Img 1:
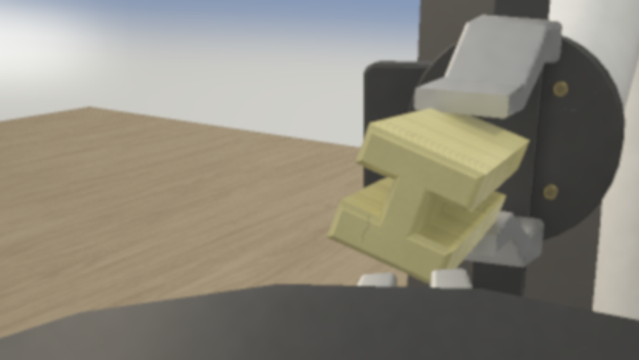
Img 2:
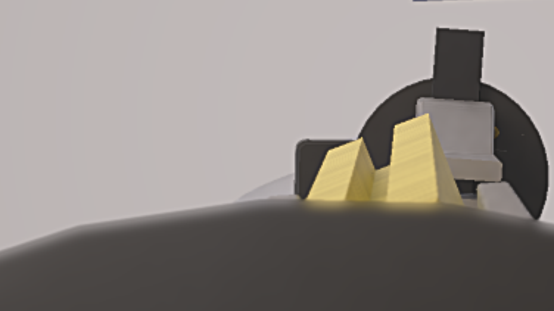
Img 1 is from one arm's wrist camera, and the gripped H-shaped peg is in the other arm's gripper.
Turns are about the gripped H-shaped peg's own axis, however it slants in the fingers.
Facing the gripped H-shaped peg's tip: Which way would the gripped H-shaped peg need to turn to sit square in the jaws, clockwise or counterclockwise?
Counterclockwise

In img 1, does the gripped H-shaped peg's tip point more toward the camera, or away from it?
Toward
